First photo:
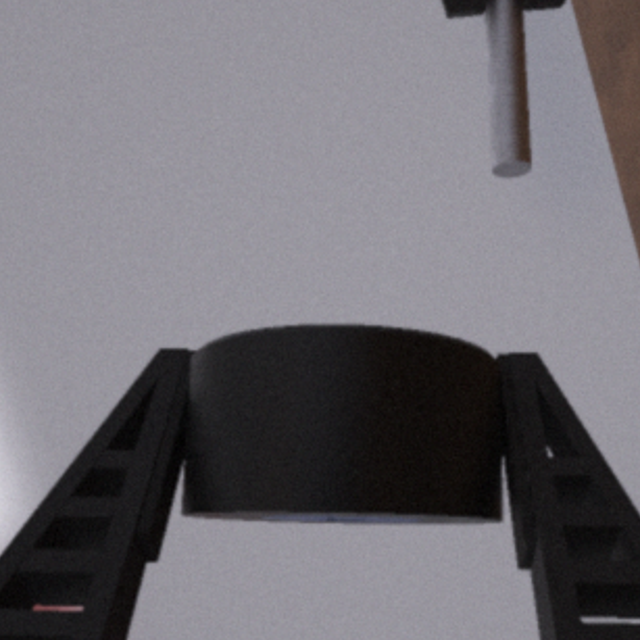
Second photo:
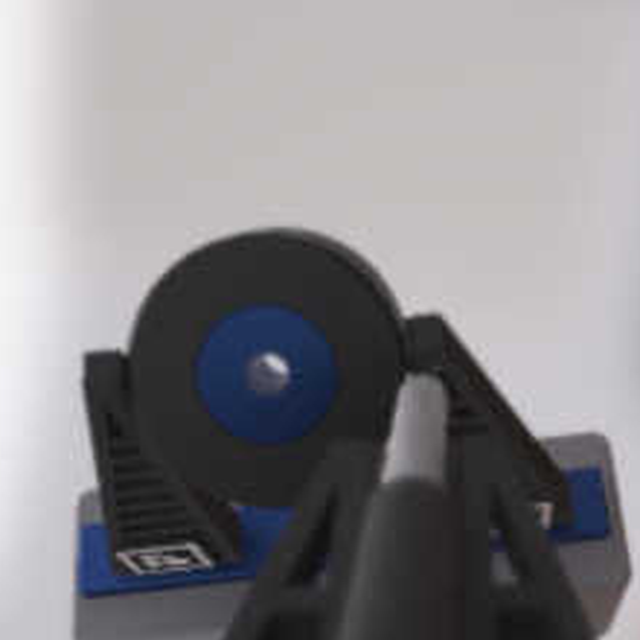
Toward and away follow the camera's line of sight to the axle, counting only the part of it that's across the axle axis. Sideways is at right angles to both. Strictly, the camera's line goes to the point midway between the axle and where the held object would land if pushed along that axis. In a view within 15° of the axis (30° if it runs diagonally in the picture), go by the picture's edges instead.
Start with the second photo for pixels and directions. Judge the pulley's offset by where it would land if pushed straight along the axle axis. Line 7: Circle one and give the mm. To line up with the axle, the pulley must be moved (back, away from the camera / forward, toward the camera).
Forward, toward the camera, 11.7 mm
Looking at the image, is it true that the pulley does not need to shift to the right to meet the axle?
No
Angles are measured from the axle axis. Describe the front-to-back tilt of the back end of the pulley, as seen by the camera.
Leaning away from the camera
